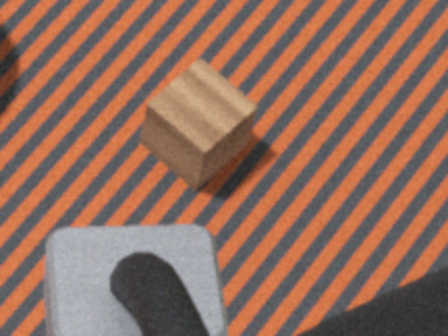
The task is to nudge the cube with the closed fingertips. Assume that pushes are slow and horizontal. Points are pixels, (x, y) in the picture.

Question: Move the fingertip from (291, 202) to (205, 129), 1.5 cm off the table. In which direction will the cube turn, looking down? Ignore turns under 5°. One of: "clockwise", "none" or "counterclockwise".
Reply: none
